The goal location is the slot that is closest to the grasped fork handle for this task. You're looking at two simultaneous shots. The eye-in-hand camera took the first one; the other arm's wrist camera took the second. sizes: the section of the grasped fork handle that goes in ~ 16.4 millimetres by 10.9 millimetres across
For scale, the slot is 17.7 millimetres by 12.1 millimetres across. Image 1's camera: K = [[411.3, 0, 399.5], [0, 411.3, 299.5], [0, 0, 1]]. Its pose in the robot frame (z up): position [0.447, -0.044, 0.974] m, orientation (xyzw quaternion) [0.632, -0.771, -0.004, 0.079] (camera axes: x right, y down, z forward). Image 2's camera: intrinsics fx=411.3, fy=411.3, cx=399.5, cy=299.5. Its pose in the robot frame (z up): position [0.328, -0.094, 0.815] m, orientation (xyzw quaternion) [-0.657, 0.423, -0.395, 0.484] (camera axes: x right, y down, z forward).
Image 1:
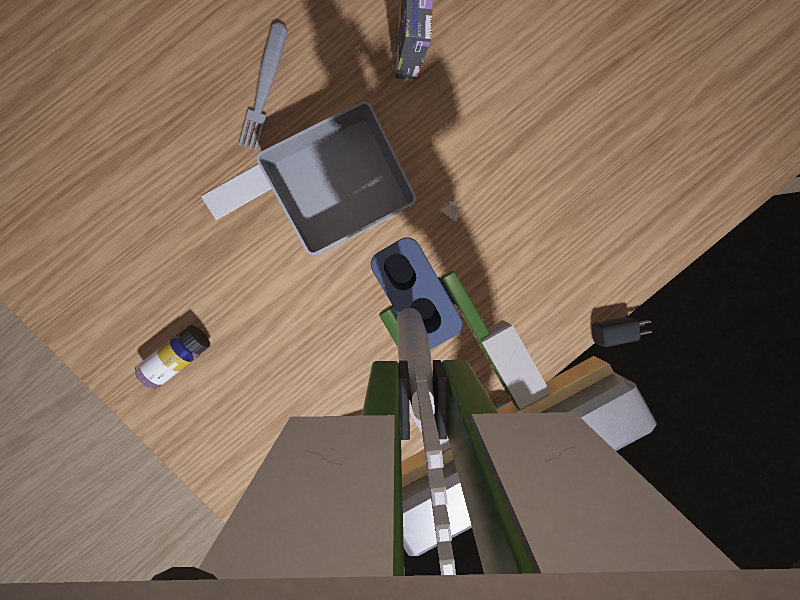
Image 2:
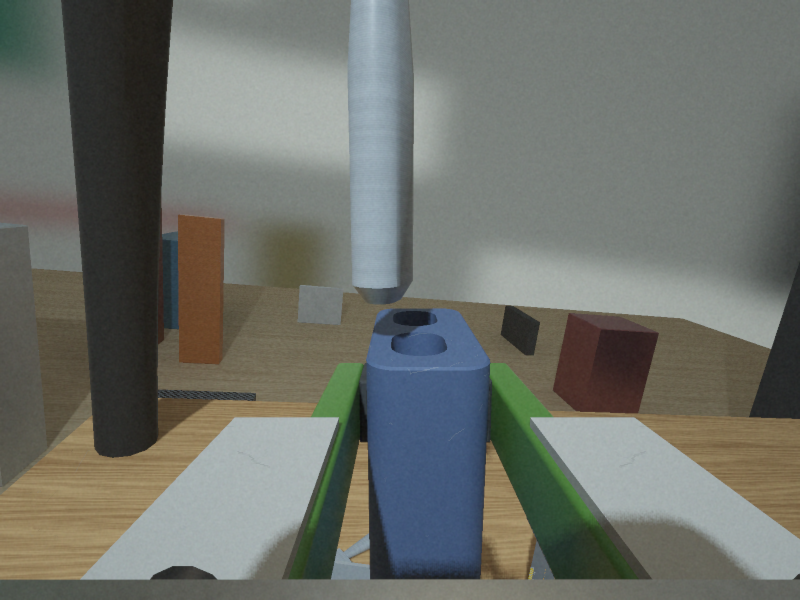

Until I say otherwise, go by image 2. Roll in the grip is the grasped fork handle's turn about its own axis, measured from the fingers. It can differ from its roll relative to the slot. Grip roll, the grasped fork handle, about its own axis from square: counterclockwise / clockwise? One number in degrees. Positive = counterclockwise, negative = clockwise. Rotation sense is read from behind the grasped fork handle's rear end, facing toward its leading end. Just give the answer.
+6

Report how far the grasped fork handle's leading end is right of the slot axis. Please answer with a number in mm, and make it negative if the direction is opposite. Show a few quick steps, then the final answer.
Leading end at (383, 300), slot at (418, 343)
Gap along the axis ≈ 9.4 mm
Pushed straight in, it lands at (383, 340)
Its miss has a component of 34.6 px left
Scale that way ≈ 4.46 px/mm
Offset = 34.6 / 4.46 = 7.8 mm
So: -7.8

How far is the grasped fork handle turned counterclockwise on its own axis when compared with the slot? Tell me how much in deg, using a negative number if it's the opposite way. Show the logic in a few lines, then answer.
Across its leading end, its midline runs from (370, 298) to (397, 301)
Matched to the slot, that would run from (368, 300) to (398, 300)
So it's rolled about 23° clockwise
So: -23

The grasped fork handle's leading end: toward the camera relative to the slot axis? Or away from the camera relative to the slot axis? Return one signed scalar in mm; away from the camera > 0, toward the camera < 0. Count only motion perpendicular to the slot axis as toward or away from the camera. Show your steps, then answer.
Leading end at (383, 300), slot at (418, 343)
Gap along the axis ≈ 9.4 mm
Pushed straight in, it lands at (383, 340)
Its miss has a component of 2.3 px away from the camera
Scale that way ≈ 1.31 px/mm
Offset = 2.3 / 1.31 = 1.8 mm
So: +1.8

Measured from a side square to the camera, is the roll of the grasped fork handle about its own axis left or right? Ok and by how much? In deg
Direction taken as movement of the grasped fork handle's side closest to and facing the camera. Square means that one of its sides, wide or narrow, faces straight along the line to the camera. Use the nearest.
26° left
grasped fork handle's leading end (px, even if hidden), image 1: (409, 324)
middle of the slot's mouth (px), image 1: (425, 315)
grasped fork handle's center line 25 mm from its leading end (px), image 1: (411, 337)
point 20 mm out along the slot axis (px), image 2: (419, 252)
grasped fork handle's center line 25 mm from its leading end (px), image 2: (382, 183)
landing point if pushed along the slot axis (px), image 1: (409, 320)
